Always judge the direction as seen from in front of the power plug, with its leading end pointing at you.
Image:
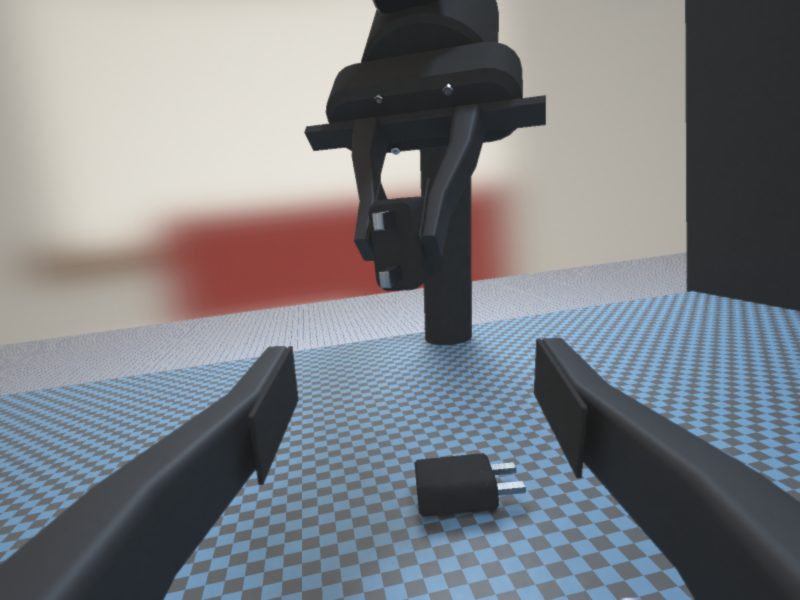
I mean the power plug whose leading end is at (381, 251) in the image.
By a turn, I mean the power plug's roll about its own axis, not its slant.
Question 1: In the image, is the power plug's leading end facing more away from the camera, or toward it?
Toward
